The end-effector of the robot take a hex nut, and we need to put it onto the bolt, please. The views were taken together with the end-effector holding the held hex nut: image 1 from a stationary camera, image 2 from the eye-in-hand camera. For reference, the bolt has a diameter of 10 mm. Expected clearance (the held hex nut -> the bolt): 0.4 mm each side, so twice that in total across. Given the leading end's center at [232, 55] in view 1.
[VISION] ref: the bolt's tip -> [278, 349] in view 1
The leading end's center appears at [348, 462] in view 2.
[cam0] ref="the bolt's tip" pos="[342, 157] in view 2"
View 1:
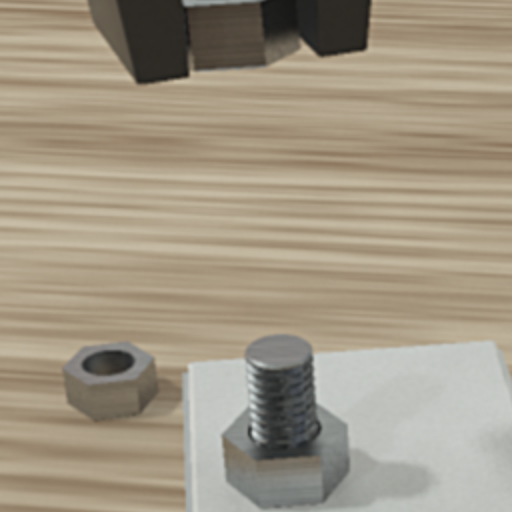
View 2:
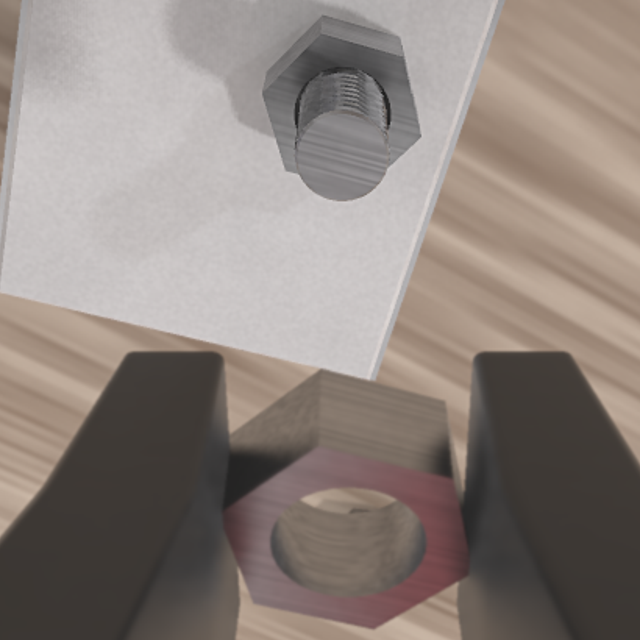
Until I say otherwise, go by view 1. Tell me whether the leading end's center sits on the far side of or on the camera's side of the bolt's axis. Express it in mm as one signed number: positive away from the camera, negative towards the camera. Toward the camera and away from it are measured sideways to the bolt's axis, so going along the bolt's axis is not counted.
8
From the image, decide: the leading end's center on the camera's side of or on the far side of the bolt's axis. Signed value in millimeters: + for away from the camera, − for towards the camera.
8
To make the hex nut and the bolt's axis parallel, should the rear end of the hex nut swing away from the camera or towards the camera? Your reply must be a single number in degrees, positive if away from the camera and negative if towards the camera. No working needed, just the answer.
-6
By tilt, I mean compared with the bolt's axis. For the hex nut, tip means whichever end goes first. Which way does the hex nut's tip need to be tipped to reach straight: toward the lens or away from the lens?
Away from the lens, by 6°.
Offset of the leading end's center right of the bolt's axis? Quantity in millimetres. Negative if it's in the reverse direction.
-3
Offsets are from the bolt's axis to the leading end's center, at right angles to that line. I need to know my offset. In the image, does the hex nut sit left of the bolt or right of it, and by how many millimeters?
Left of it, 3 mm
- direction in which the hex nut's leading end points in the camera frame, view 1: [0.04, 0.87, 0.50]
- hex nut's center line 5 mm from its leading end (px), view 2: [348, 509]
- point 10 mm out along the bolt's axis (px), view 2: [341, 195]
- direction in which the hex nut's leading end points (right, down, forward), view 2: [0.00, -0.63, 0.78]
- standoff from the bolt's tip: 40 mm
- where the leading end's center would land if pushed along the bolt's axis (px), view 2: [348, 239]
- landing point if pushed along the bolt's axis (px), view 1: [254, 322]
